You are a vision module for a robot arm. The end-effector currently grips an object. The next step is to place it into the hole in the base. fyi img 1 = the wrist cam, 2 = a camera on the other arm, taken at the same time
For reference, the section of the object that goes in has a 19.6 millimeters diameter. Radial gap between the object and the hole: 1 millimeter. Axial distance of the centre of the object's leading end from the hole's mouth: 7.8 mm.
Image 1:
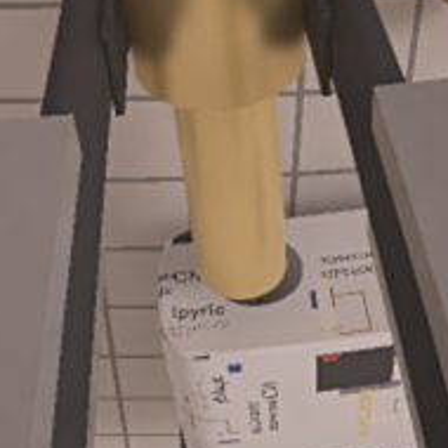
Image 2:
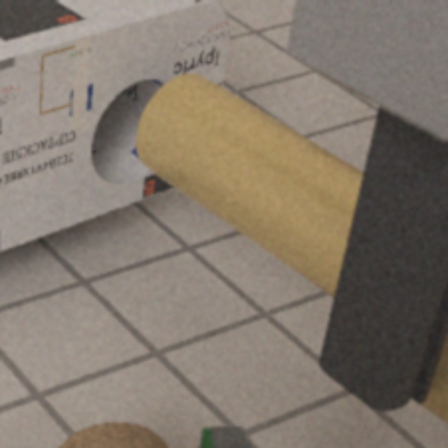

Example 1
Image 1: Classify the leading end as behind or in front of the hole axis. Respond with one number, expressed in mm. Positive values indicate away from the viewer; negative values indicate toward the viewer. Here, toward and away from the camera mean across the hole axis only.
-5
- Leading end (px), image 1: [241, 265]
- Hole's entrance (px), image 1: [257, 270]
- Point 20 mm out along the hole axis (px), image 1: [252, 212]
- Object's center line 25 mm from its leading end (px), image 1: [233, 186]
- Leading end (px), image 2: [176, 123]
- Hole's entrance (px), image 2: [135, 132]
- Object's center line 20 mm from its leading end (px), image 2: [247, 169]
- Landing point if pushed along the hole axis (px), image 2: [150, 106]
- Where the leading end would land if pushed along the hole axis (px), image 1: [244, 286]
